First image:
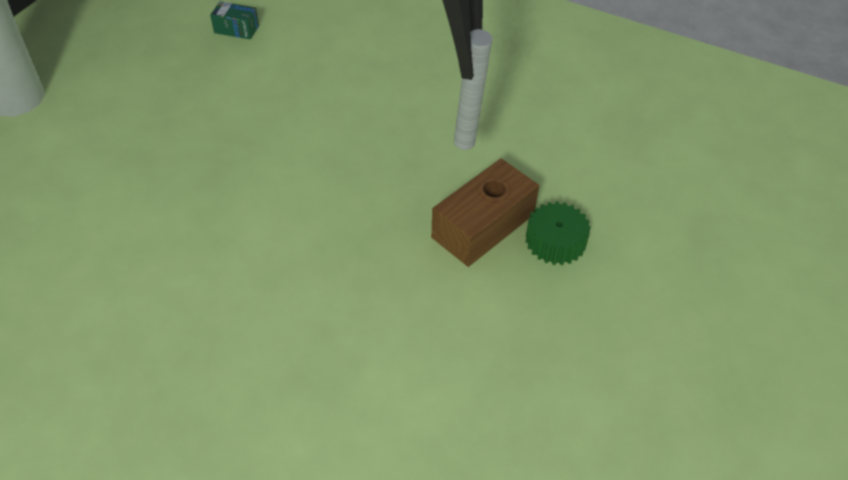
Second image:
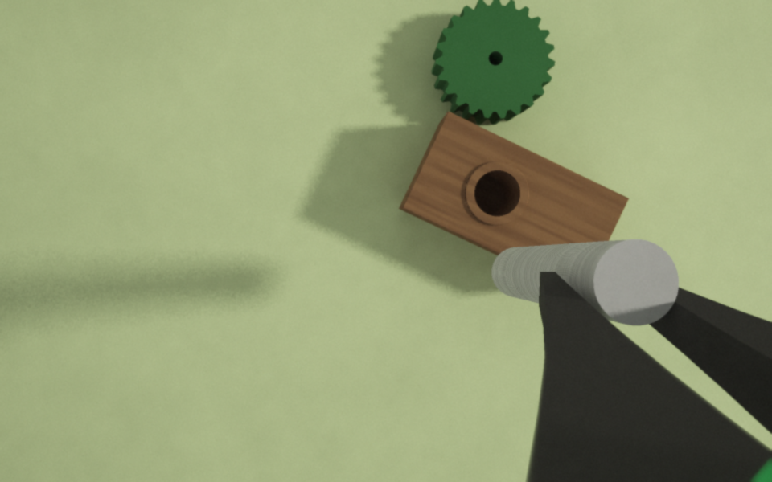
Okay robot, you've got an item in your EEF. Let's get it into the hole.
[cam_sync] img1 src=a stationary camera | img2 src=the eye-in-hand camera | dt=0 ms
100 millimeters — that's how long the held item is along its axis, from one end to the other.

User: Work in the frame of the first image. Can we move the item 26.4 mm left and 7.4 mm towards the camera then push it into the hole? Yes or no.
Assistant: No. That move goes the wrong way. Tilt the item's tail end 3 deg left and 2 deg away from the camera, pivoting on its tip. Shift the item 26.4 mm right and 7.4 mm towards the camera. Then slide it straight in.
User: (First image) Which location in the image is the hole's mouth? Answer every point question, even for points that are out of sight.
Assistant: (494, 189)
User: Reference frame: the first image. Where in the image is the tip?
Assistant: (464, 141)
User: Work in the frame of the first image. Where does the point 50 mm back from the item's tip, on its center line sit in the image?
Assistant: (471, 93)
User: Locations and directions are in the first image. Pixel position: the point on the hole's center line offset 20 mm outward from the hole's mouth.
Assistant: (496, 171)
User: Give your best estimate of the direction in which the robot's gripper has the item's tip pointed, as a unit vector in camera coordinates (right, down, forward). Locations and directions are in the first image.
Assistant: [-0.06, 0.59, 0.80]
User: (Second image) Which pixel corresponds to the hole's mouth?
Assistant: (497, 193)
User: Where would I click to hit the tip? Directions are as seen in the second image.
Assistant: (516, 272)
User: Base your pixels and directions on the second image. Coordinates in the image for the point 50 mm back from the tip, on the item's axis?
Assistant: (560, 276)
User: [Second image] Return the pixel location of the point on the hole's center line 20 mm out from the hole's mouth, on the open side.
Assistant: (507, 191)
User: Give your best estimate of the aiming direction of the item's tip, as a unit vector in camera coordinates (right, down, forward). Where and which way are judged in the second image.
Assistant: [-0.05, 0.02, 1.00]
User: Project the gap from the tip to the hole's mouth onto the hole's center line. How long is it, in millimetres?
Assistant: 41.1 mm
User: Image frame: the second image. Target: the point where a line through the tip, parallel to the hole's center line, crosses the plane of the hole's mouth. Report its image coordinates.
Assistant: (494, 263)
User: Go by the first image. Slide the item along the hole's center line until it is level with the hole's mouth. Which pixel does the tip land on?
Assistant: (461, 179)
